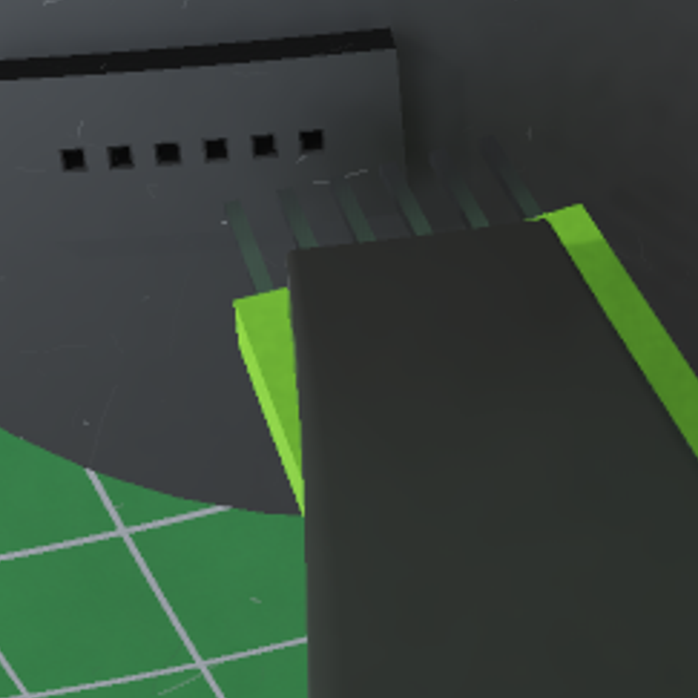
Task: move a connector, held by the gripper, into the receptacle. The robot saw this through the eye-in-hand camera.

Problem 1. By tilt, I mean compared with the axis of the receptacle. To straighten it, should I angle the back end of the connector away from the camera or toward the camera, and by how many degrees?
Toward the camera, 22.2 degrees

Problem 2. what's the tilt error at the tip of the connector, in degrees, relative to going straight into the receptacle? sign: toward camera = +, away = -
+22.2°

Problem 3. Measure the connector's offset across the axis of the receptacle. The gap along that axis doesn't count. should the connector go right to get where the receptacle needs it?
no

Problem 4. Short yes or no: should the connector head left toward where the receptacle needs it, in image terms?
Yes

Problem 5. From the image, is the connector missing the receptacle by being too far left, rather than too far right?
No

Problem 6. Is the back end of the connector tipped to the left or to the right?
right

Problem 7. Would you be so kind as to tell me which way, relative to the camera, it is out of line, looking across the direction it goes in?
Toward the camera

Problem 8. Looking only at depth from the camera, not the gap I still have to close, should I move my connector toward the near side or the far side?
Toward the far side.
